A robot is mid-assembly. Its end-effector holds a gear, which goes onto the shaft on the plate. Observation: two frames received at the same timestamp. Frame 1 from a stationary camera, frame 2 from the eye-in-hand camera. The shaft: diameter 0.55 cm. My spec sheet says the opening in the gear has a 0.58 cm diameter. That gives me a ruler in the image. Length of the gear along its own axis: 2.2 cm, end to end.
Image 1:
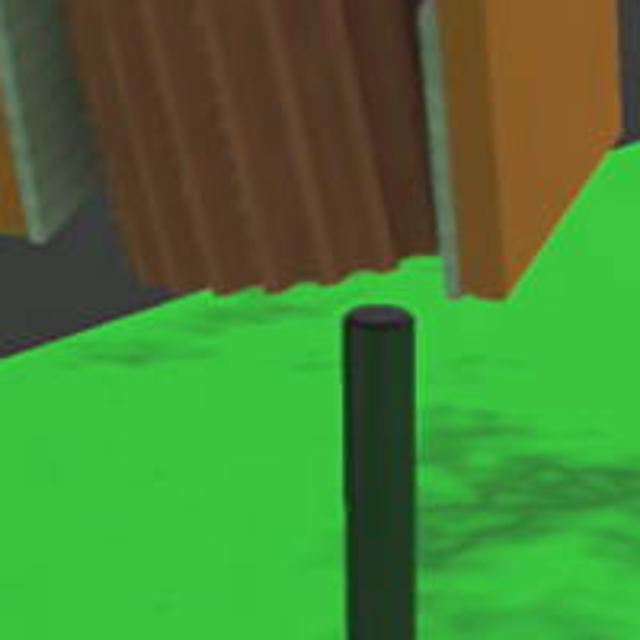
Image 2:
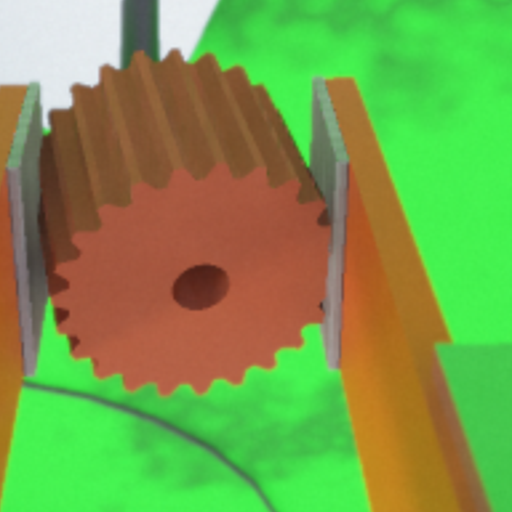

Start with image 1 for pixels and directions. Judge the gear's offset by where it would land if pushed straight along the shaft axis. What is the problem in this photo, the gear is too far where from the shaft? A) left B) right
A
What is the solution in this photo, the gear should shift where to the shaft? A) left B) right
B
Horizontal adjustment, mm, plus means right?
3.1 mm
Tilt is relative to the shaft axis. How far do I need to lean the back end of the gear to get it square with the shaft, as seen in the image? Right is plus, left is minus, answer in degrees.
12°
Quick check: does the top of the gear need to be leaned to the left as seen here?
No.
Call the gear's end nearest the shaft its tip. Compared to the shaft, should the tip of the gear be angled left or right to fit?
Left.
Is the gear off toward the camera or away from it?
toward
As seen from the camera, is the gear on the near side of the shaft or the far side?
near
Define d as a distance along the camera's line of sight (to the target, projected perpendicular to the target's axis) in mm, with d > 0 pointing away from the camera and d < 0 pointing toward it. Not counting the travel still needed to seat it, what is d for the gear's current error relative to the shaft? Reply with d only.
-1.2
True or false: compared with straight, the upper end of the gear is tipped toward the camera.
True
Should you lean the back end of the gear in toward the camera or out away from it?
away
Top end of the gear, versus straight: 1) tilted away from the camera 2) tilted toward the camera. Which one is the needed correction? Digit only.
1
